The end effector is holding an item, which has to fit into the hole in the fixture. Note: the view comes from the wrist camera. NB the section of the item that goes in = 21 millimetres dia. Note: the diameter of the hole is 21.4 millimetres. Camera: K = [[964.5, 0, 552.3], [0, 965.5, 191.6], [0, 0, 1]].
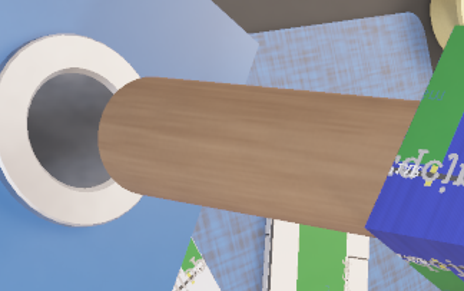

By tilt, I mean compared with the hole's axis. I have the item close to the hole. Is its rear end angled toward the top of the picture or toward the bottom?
Bottom
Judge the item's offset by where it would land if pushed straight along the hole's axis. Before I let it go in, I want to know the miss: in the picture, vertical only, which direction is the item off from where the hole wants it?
Down
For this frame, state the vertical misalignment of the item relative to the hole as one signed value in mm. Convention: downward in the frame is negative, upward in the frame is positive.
-2.8 mm
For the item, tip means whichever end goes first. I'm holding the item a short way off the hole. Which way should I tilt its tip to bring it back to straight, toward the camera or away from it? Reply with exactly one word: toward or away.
toward
